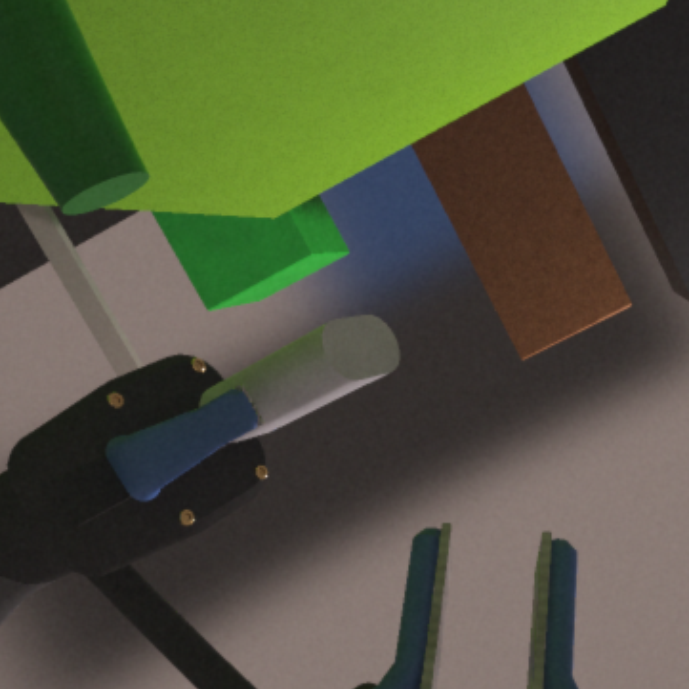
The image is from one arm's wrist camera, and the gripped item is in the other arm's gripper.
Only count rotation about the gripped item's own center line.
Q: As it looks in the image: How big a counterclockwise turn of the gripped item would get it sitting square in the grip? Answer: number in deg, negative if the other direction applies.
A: 10
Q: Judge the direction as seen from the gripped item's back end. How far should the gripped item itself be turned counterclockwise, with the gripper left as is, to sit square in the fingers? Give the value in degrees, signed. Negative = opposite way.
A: -10
